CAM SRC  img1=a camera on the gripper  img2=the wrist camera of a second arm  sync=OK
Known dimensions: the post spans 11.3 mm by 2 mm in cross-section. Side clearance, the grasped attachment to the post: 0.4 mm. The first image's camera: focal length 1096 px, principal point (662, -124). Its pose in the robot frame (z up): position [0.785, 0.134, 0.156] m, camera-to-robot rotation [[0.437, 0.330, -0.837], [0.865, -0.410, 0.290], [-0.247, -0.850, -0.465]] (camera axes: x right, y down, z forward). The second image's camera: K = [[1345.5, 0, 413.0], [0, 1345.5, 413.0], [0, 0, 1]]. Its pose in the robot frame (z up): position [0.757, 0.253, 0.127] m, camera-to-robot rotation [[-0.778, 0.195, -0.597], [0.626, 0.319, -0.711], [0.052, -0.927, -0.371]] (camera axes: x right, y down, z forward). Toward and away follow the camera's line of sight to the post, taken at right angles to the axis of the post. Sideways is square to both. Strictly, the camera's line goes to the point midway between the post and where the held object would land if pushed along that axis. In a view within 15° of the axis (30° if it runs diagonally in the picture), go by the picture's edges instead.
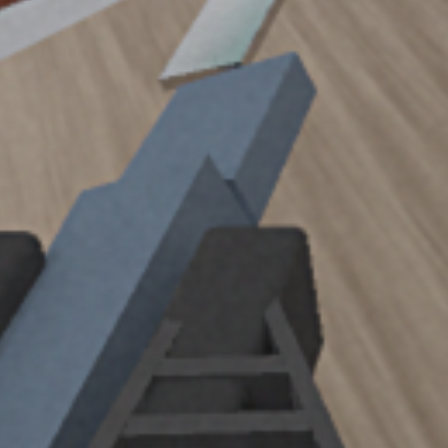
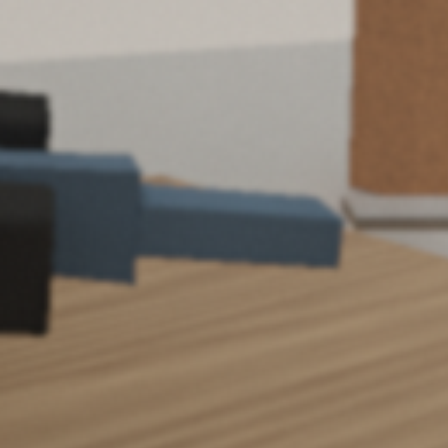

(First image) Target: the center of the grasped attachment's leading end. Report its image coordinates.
(248, 88)
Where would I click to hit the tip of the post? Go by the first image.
(202, 76)
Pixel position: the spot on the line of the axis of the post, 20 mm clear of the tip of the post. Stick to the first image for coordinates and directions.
(135, 193)
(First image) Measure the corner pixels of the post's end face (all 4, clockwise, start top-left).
(157, 79), (240, 61), (247, 74), (165, 91)
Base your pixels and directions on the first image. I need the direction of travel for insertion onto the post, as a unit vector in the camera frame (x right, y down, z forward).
[0.00, -0.48, 0.88]
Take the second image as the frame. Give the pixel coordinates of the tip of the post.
(348, 213)
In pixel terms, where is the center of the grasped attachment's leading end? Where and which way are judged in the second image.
(328, 231)
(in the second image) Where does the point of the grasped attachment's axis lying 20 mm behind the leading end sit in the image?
(167, 220)
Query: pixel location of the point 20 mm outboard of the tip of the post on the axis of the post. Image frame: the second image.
(193, 213)
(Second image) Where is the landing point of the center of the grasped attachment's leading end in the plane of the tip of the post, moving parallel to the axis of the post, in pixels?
(357, 231)
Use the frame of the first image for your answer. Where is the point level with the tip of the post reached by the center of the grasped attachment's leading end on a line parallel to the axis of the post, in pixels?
(258, 68)
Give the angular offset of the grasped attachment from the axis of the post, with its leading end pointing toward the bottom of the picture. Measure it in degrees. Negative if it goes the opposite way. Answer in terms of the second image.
+4.0
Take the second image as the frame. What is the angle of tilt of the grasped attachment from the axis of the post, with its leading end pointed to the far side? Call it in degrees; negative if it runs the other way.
+4.8
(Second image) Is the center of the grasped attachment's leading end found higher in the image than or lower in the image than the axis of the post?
lower
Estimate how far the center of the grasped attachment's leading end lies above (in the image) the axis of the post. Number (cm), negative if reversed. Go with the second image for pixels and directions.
-0.24
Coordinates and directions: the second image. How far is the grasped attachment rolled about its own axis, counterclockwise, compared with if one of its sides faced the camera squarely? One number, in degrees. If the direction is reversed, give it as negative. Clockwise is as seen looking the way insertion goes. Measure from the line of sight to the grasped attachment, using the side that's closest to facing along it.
-10.3
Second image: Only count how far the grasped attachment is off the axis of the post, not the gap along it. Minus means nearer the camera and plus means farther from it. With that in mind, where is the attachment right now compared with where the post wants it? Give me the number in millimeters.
-7.0 mm
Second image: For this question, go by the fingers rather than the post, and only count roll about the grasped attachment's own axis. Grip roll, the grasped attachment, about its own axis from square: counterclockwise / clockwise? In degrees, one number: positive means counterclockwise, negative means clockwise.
+18.2
